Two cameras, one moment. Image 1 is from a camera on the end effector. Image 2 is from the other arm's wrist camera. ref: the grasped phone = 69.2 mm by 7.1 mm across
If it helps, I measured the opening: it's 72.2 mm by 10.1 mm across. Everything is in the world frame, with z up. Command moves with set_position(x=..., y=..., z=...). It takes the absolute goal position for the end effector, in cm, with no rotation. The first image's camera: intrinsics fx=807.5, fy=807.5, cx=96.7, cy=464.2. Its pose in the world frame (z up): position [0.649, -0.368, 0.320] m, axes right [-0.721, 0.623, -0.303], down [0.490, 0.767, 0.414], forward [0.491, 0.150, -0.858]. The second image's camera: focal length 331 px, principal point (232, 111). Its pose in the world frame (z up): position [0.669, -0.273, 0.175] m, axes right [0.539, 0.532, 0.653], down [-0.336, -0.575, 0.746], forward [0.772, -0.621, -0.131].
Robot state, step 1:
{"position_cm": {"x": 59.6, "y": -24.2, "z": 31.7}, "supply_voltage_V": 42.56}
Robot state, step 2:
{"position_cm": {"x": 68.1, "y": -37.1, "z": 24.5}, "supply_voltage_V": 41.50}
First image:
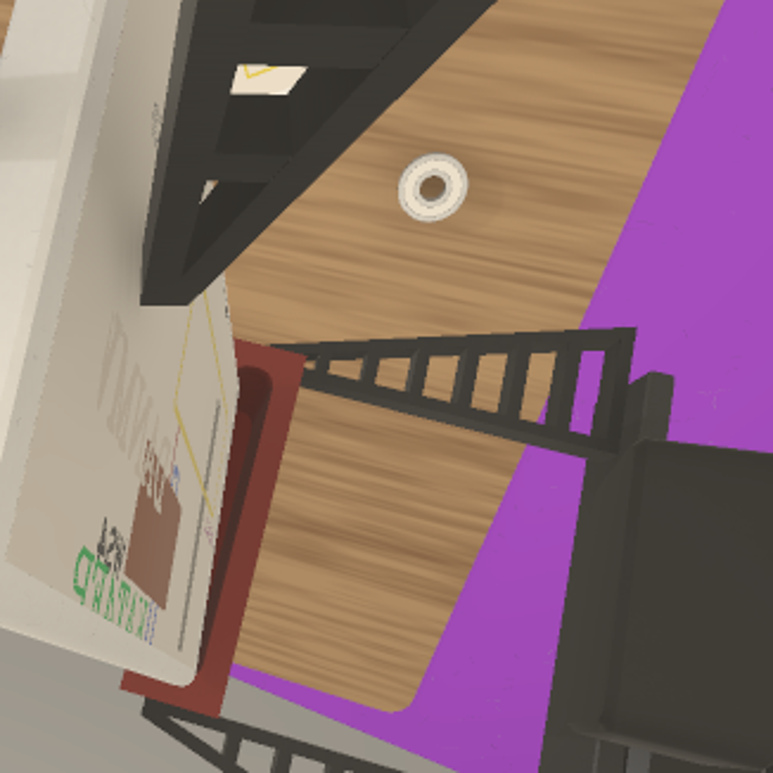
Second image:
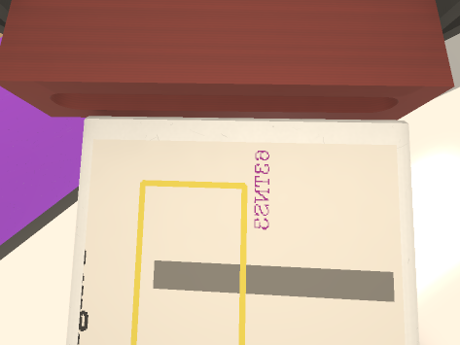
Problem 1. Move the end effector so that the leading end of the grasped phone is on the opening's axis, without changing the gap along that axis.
set_position(x=67.7, y=-37.0, z=24.3)
